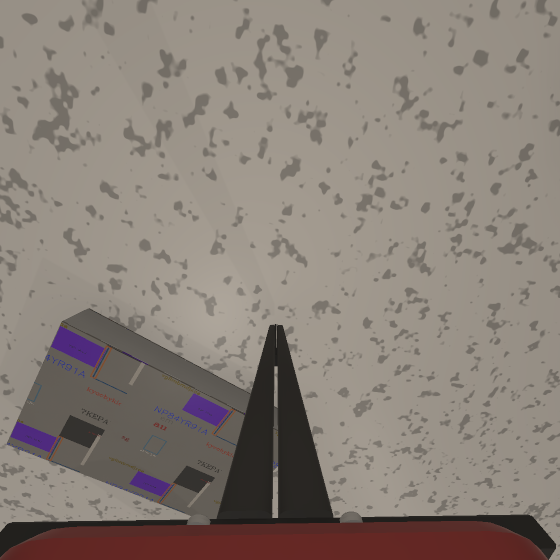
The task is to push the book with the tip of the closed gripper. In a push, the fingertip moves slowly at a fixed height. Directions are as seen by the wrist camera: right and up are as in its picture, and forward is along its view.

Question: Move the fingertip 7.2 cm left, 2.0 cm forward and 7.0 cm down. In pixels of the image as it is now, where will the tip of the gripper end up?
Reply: (189, 408)

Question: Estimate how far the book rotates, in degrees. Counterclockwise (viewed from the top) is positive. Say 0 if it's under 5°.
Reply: 0
